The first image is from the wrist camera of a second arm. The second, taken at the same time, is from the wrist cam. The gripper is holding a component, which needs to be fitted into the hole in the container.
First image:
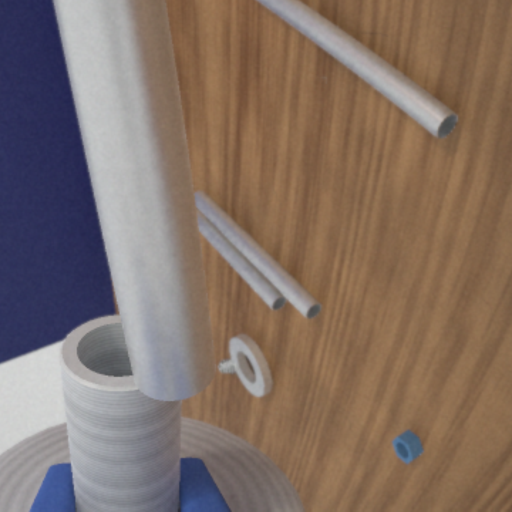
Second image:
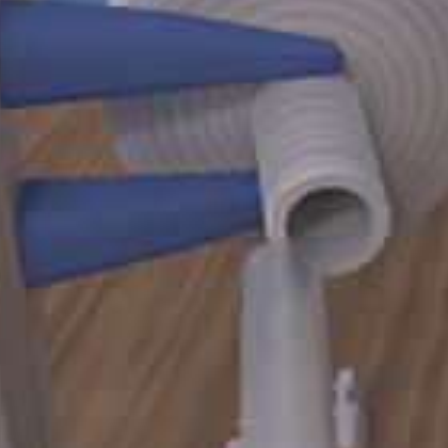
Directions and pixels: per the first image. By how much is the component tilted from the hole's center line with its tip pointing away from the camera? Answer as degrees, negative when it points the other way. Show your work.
If it were straight, the component would be seen about 50° from end-on
It's seen about 46° from end-on
Its back end leans 50 - 46 = 4° toward the camera, so its tip points away from the camera
So: +4
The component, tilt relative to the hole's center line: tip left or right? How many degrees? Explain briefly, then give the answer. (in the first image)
Tip at (174, 371)
30 mm back along its center line: (135, 141)
If it were straight, that would be at (174, 130)
The difference has a component of 39.7 px left
At about 10.38 px/mm, that's 39.7 / 10.38 = 3.8 mm
Its back end leans asin(3.8 / 30) = 7° that way, so its tip points right
So: right, 7°
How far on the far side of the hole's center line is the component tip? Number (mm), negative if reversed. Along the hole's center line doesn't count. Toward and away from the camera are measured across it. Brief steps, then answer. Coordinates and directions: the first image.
The first image: tip at (174, 371), hole at (120, 348)
The second image: tip at (281, 275), hole at (329, 225)
Let g be the gap along the axis, d the offset away from the first image's camera, and s the offset to the right in the first image
s ≈ 6.5 mm
In the first image it looks -3.1 mm out along the axis: 0.79 g + 0.62 d - 0.03 s = -3.1
In the second image it looks -7.1 mm across the axis (right is positive): 0.98 d - 0.2 s = -7.1
Solving: g = 1.0 mm, d = -5.9 mm
So: -5.9
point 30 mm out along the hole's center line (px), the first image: (110, 122)
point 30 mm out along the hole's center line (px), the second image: (358, 366)
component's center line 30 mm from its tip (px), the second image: (287, 392)
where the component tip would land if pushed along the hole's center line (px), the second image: (281, 271)
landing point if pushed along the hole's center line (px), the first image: (174, 377)
